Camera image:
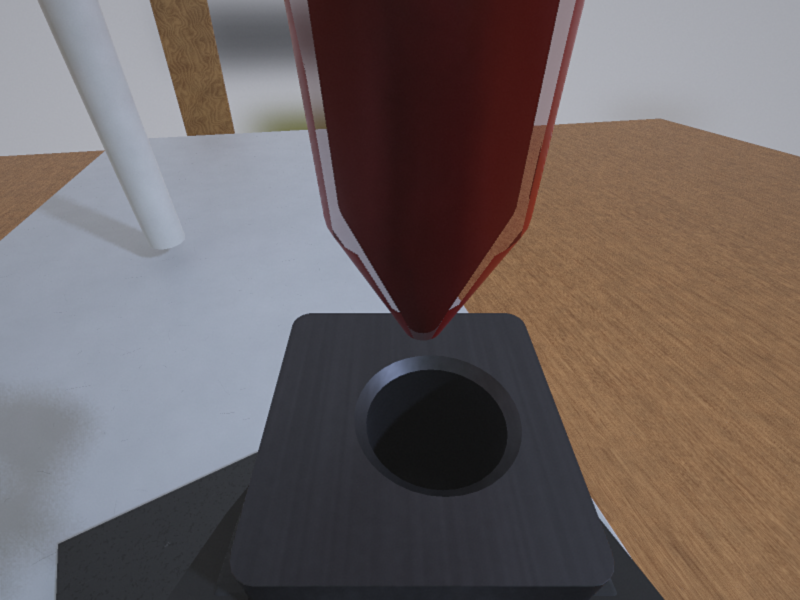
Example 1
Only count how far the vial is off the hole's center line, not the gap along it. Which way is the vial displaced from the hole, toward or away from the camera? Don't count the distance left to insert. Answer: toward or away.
toward

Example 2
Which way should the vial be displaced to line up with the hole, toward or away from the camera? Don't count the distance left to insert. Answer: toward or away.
away

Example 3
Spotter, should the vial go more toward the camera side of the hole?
No

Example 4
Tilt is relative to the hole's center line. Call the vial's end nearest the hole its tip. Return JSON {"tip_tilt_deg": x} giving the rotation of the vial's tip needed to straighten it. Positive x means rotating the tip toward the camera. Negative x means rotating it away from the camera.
{"tip_tilt_deg": 6}

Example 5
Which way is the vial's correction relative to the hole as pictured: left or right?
Right

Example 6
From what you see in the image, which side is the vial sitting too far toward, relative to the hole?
The left

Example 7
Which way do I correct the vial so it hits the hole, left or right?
right
